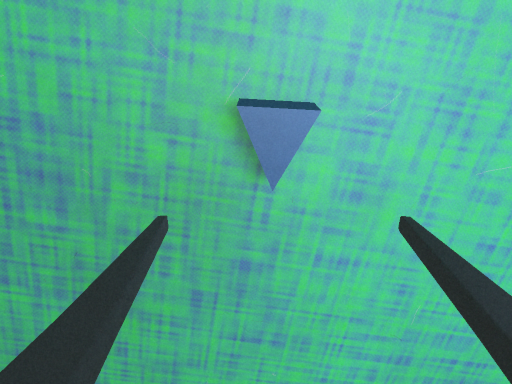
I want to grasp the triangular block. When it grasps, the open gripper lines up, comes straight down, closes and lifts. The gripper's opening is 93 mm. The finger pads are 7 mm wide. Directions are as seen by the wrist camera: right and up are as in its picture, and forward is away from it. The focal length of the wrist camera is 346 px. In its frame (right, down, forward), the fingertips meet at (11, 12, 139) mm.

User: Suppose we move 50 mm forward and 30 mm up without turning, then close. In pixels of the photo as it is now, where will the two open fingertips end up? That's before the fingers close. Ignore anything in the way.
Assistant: (190, 159) and (360, 159)

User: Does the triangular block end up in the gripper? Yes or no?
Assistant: No

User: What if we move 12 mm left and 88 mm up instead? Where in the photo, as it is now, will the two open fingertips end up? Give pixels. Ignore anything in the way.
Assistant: (139, 4) and (370, 3)

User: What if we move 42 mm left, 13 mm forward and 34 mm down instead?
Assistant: (81, 296) and (291, 296)
